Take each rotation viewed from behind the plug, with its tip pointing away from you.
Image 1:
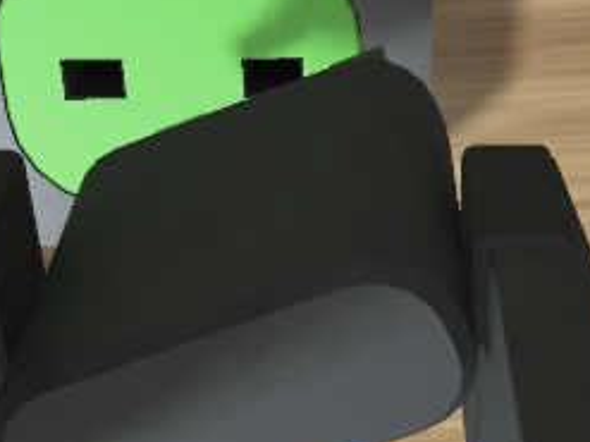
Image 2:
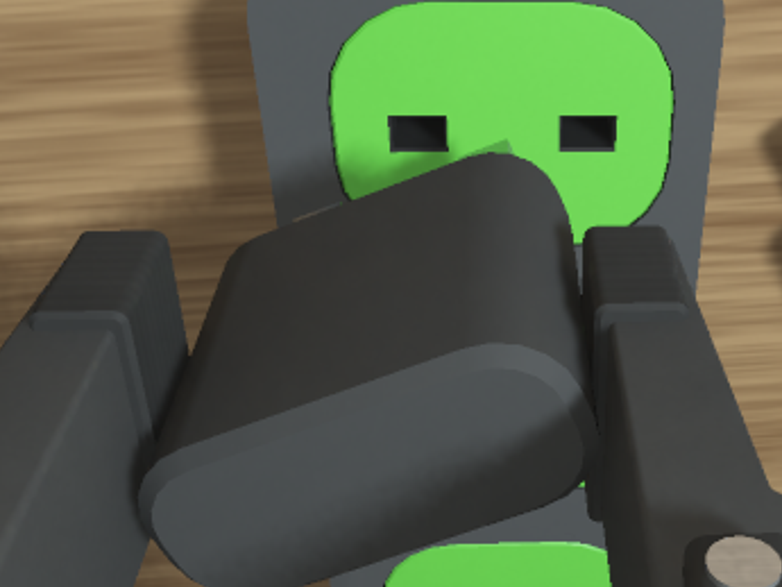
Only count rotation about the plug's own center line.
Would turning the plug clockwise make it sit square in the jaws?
yes
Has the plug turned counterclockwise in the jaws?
yes
